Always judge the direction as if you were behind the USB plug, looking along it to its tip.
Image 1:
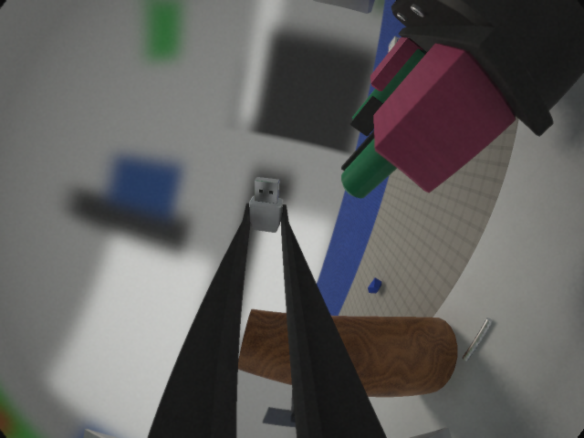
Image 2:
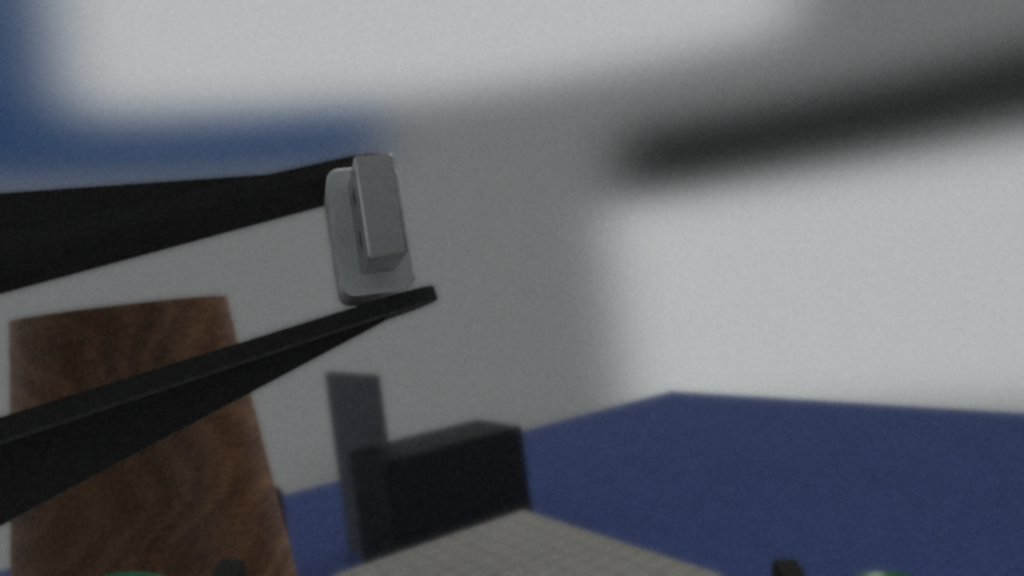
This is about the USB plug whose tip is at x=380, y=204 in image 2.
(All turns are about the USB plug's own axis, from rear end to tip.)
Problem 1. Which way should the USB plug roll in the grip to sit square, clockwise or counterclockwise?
clockwise
